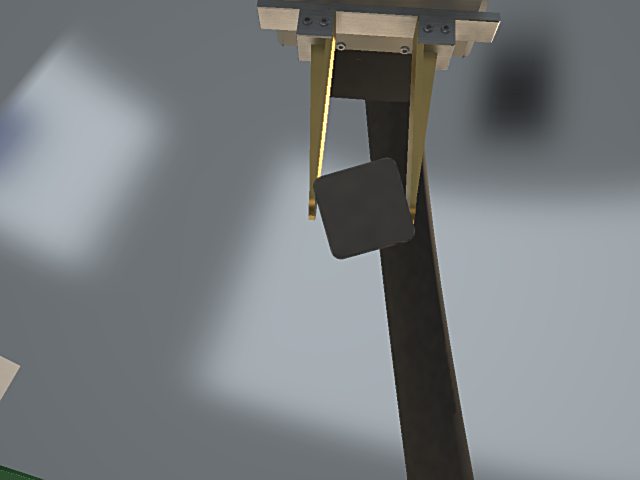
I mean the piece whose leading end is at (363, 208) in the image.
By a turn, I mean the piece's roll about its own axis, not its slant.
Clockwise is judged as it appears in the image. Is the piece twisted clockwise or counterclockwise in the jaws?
counterclockwise
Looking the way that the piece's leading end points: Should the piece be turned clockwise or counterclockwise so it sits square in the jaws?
counterclockwise
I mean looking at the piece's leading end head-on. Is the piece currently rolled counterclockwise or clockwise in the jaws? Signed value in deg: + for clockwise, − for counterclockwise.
-20.5
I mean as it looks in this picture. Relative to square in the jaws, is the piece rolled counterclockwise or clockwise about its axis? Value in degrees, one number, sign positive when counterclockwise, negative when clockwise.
20.5
